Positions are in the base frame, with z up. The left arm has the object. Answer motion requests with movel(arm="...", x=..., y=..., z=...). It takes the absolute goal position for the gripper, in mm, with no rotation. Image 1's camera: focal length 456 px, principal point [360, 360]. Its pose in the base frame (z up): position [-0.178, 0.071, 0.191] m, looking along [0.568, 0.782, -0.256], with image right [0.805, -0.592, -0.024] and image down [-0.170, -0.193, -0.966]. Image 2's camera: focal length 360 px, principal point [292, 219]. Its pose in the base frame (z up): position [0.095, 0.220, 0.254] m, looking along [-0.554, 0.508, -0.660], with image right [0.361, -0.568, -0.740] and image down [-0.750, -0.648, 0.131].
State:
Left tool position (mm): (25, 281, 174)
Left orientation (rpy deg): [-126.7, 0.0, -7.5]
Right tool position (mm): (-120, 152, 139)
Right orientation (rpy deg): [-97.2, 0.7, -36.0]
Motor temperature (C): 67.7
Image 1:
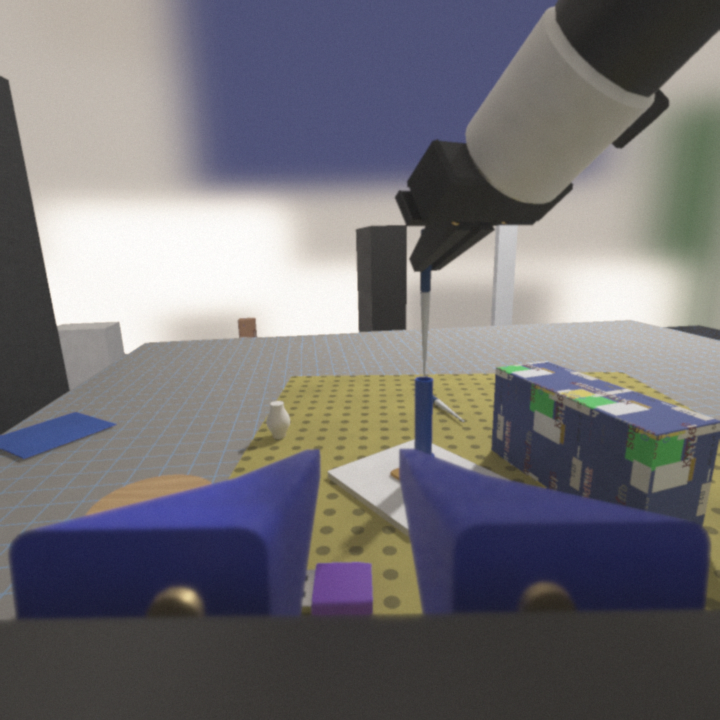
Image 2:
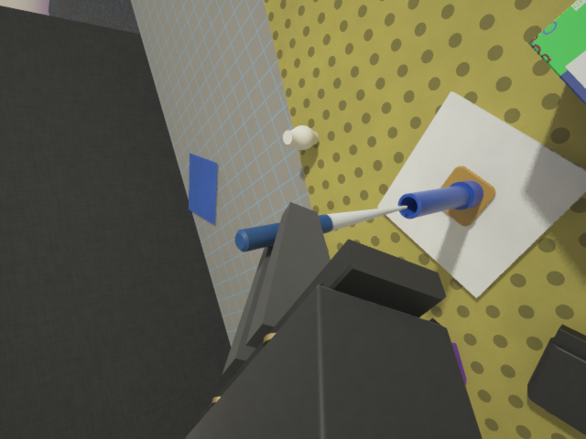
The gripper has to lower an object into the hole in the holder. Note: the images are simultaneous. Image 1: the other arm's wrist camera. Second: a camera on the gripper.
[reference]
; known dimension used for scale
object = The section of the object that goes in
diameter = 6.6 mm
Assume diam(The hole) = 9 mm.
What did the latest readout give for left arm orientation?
[-126.7, 0.0, -7.5]
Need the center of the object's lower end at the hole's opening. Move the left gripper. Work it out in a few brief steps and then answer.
Now at (25, 281, 174)
Move by (0, 0, -3)
x: 25 + 0 = 25
y: 281 + 0 = 281
z: 174 - 3 = 171
Final answer: movel(arm="left", x=25, y=281, z=171)
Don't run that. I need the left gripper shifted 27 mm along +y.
movel(arm="left", x=25, y=308, z=174)
